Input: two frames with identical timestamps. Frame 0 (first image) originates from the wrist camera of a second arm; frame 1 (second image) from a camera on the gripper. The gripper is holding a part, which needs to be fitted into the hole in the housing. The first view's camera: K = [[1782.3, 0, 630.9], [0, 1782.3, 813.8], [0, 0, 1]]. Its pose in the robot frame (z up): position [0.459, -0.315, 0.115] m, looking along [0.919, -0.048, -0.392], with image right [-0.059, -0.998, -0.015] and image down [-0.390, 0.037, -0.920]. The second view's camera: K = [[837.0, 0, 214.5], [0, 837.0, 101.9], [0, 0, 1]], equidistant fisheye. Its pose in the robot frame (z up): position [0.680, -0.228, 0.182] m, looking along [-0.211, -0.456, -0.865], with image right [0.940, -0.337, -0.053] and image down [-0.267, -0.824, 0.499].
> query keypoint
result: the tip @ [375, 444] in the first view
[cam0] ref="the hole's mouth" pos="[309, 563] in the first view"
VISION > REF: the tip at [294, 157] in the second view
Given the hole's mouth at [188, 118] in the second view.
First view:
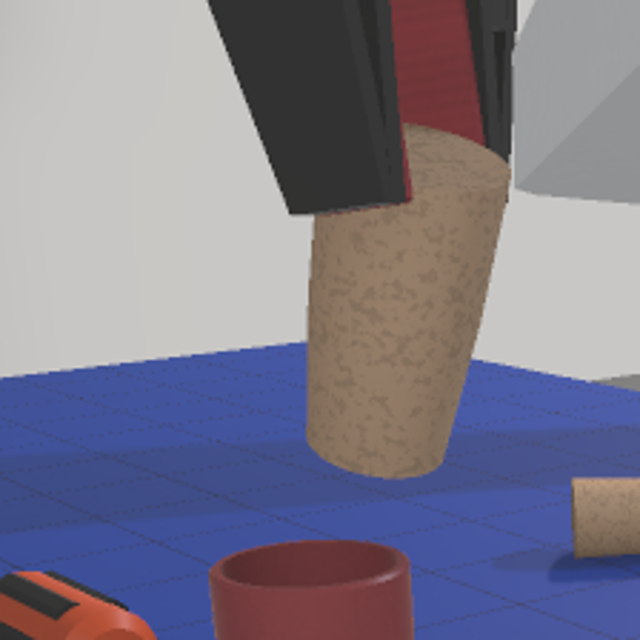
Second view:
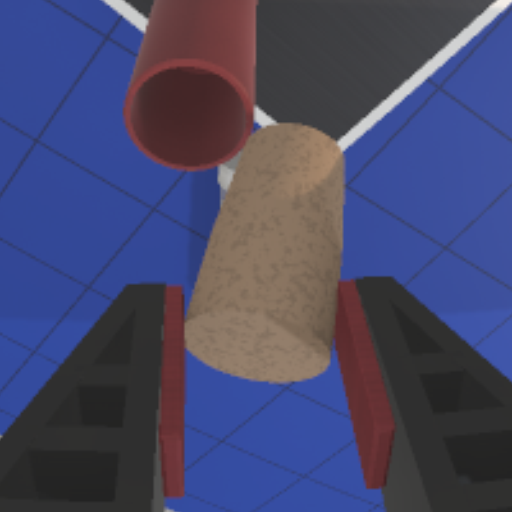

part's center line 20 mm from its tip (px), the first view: [399, 275]
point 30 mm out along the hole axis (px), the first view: [283, 272]
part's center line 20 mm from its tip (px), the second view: [272, 267]
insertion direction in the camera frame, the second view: [0.05, -0.50, 0.86]
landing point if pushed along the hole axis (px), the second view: [292, 125]
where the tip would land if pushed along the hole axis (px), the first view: [381, 526]
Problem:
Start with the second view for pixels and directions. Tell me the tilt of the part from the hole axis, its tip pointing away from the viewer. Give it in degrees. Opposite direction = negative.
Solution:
-17
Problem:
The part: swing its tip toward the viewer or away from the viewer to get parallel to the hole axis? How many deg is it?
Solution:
17 degrees away
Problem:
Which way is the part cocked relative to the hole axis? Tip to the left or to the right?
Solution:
right
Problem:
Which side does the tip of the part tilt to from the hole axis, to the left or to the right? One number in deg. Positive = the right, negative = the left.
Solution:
+9
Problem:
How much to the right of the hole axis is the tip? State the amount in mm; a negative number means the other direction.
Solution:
+17.0
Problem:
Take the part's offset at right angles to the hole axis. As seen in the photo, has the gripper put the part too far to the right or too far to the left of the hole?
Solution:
It has put it too far to the right.
